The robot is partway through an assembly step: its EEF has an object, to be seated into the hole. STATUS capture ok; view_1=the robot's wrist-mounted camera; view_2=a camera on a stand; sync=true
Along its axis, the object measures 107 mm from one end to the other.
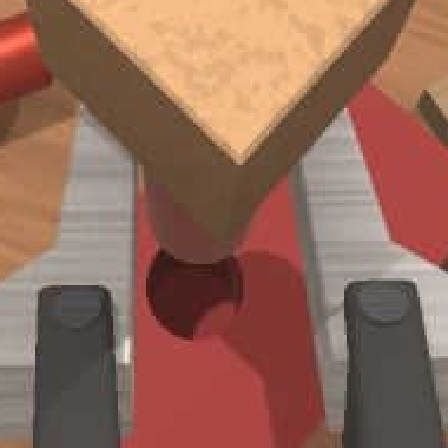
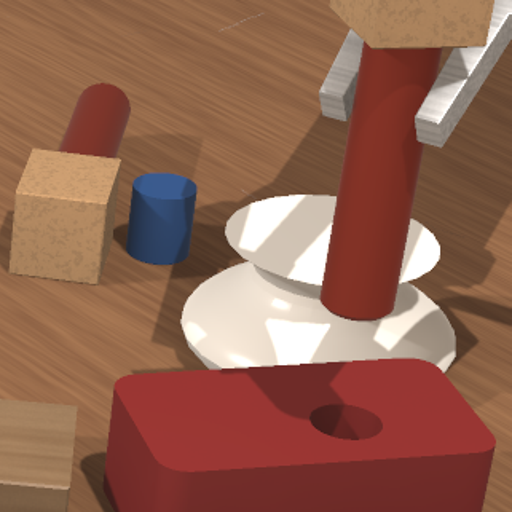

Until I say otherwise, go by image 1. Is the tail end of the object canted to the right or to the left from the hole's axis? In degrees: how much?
right, 0.1 degrees

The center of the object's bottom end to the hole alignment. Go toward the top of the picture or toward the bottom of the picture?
down

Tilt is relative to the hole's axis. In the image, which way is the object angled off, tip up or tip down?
Tip up
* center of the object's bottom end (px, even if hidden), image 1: (200, 207)
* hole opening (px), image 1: (194, 285)
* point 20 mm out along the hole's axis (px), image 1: (196, 261)
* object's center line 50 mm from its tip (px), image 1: (209, 120)
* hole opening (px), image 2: (346, 421)
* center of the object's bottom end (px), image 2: (355, 308)
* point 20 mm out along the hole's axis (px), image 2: (357, 353)
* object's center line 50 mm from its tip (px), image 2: (389, 118)
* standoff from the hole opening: 34.9 mm
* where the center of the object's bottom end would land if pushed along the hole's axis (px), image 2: (335, 429)
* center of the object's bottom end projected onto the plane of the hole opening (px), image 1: (196, 254)

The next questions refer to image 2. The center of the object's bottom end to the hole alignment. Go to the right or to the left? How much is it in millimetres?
right, 2.3 mm

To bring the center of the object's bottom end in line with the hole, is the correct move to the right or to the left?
right
